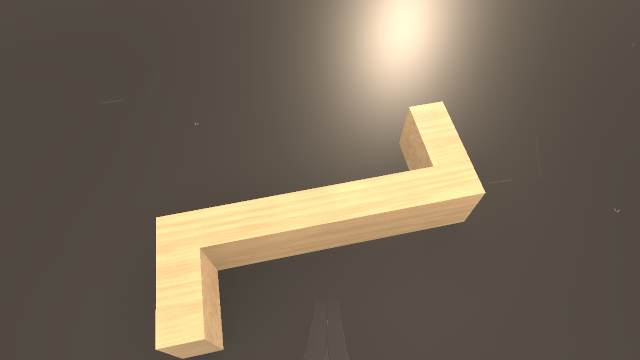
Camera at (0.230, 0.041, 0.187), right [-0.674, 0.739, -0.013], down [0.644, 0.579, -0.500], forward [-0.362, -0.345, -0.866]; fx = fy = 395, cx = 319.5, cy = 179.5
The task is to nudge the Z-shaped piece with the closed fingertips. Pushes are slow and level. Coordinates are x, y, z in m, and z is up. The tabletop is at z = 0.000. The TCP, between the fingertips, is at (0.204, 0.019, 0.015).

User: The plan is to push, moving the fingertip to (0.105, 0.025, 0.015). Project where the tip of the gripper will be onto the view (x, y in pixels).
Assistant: (465, 172)

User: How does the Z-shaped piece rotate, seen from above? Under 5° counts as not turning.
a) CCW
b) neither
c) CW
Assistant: a
